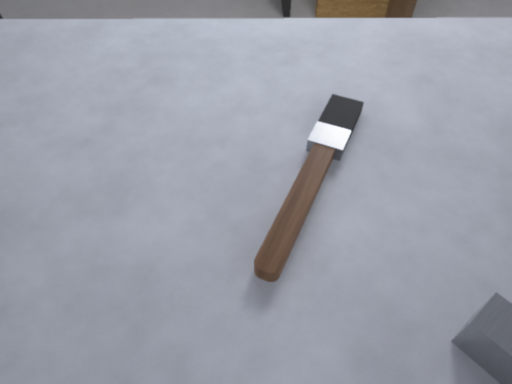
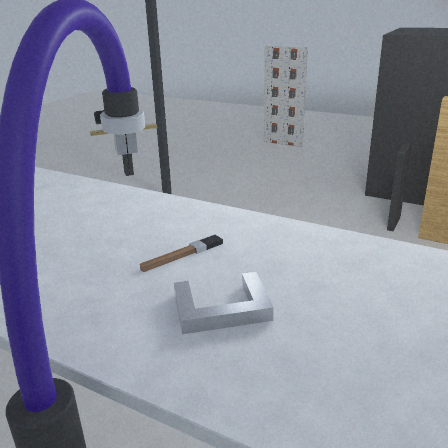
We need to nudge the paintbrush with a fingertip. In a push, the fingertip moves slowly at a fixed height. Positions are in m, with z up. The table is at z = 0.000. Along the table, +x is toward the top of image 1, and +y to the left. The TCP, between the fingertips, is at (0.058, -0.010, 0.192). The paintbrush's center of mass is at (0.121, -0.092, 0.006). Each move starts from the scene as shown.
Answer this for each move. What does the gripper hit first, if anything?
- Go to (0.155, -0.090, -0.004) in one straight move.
The paintbrush
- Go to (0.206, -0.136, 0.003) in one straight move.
The paintbrush
